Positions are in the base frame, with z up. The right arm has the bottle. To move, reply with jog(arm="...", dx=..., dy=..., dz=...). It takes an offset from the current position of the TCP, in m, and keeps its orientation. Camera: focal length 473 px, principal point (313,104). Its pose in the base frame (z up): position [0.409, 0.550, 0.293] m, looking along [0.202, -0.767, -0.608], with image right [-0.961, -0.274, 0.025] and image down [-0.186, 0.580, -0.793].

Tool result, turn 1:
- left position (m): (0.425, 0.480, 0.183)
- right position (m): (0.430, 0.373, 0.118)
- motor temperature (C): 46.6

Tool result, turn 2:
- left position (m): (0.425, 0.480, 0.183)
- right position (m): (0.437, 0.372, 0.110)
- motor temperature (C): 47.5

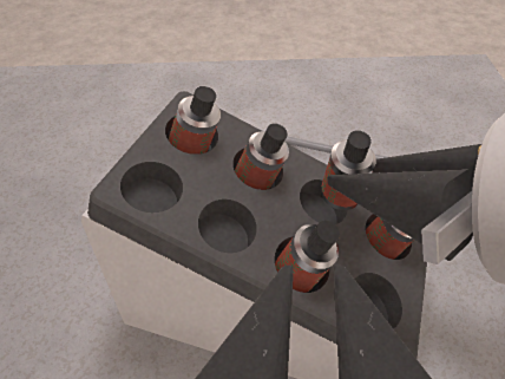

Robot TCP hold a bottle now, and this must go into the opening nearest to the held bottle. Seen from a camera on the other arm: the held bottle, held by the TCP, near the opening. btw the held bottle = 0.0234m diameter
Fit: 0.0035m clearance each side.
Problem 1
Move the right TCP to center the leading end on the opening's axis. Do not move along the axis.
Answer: jog(arm="right", dx=0.005, dy=-0.001, dz=0.002)
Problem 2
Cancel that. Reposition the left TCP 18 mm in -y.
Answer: jog(arm="left", dx=0.000, dy=-0.018, dz=0.000)
